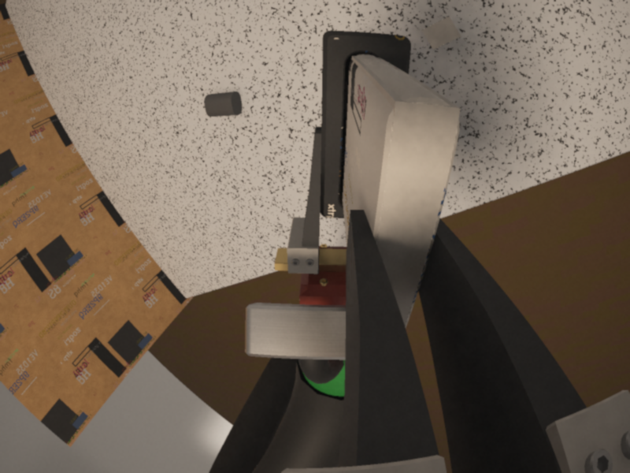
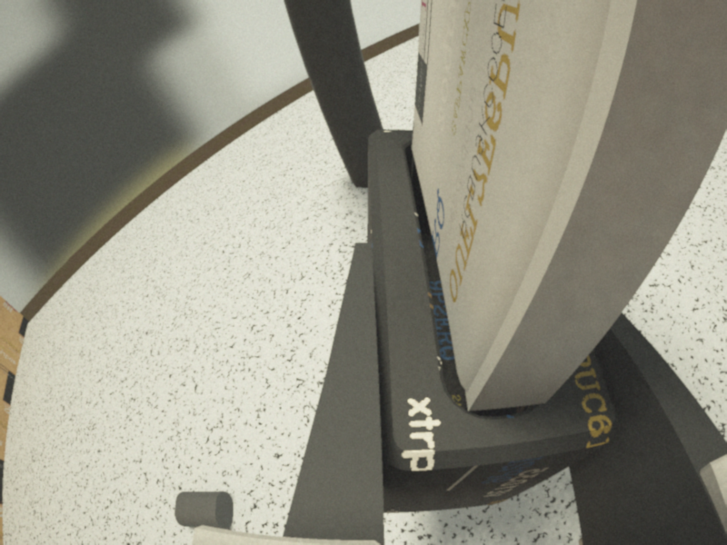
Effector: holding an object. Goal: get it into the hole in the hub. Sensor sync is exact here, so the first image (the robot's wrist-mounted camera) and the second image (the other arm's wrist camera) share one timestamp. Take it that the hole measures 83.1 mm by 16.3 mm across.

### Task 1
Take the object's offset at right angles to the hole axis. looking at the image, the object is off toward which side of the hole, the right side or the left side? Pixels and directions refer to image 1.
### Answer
the right side
